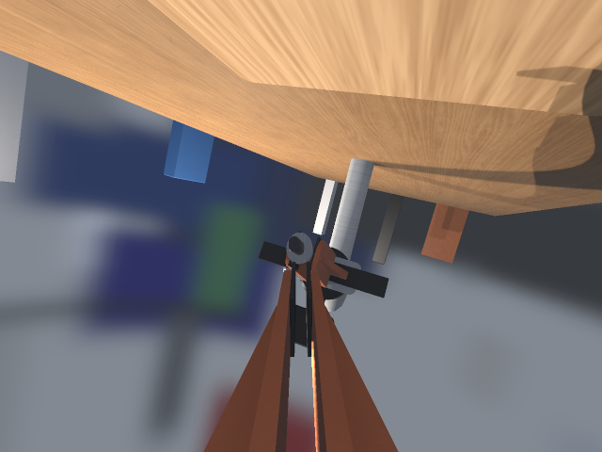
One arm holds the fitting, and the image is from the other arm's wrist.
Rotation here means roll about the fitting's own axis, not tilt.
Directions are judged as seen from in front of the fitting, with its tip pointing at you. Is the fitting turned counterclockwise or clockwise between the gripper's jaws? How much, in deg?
counterclockwise, 16°
